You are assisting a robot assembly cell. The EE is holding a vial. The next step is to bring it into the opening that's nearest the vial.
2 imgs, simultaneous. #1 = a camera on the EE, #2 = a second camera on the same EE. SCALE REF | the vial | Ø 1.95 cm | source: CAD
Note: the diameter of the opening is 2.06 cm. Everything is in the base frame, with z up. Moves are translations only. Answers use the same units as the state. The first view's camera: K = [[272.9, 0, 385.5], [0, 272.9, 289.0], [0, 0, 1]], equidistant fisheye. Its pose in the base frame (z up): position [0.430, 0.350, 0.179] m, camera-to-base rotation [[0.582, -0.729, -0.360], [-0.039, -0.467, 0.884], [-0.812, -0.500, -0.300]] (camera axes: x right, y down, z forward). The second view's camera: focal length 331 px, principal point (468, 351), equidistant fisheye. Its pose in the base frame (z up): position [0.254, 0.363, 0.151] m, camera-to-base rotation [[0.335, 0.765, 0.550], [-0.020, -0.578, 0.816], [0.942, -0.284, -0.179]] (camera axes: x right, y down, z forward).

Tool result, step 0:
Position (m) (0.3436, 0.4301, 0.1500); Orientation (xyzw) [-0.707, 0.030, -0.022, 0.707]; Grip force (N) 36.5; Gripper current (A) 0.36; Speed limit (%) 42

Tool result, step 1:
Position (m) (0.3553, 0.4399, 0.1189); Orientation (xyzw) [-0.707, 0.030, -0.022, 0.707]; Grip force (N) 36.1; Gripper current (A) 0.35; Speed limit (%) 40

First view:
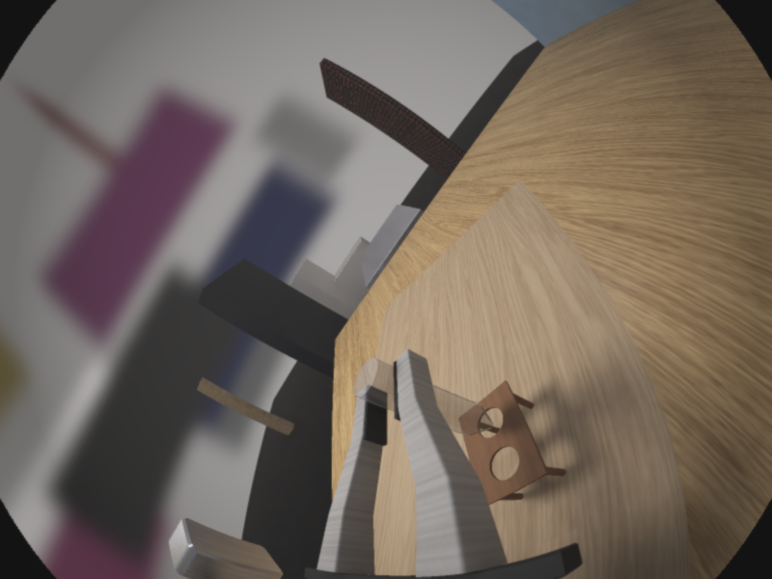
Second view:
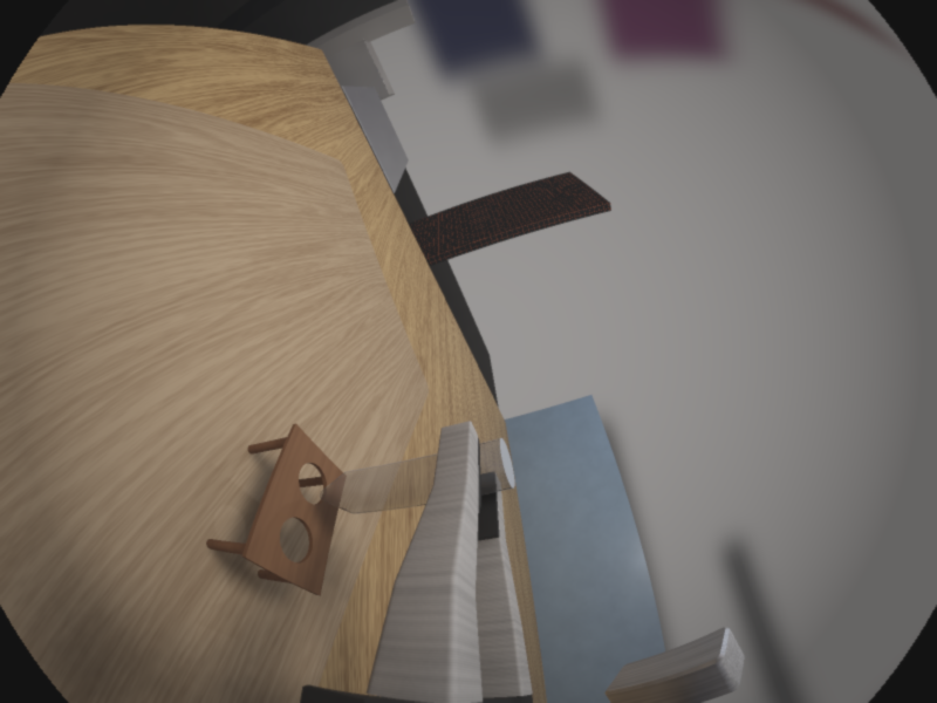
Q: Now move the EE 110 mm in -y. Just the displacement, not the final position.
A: (0.0000, -0.1100, 0.0000)
